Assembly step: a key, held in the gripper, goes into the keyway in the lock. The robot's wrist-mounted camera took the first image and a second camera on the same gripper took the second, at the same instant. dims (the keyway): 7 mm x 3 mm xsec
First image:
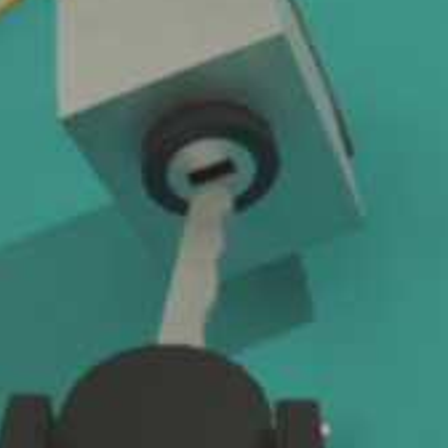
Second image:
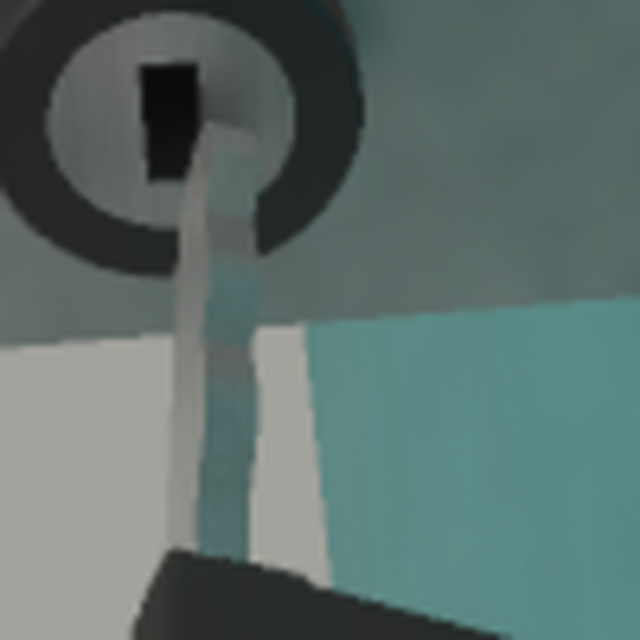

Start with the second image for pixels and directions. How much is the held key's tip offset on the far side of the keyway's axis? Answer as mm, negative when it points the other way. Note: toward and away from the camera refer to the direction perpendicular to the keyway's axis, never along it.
+0.2
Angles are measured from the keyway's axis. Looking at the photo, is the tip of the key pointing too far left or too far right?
It's pointing too far right.
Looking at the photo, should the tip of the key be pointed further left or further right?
It should be pointed further left.
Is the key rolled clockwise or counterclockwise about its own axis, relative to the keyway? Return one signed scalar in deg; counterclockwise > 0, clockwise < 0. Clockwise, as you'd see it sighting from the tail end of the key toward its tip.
-21
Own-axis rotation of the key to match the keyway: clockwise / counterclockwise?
Counterclockwise
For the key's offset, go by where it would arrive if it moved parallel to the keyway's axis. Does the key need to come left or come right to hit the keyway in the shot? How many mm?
Left, 2.5 mm
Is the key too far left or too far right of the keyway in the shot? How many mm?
Right, 2.5 mm
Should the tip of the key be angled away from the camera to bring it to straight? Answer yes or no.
yes
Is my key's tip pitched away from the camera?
No.
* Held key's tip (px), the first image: [218, 192]
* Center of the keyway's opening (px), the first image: [211, 172]
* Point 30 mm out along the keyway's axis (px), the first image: [239, 339]
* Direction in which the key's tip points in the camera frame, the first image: [0.13, -0.78, 0.61]
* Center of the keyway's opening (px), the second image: [172, 122]
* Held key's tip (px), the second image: [224, 139]
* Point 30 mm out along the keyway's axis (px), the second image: [215, 493]
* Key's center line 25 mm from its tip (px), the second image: [210, 542]
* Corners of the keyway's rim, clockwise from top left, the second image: [137, 64], [198, 59], [206, 179], [147, 183]
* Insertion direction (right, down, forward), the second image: [-0.13, -0.66, 0.74]
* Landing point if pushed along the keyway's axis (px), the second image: [222, 121]
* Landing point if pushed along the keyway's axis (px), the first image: [217, 183]
